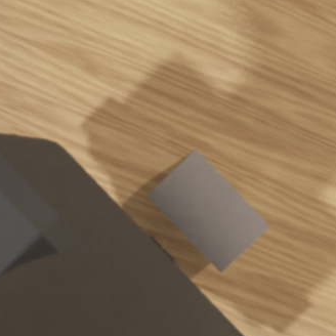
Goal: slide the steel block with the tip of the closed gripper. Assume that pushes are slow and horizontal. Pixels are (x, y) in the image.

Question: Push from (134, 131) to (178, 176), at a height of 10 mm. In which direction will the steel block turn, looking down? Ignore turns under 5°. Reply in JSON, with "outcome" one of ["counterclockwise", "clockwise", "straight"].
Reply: {"outcome": "straight"}
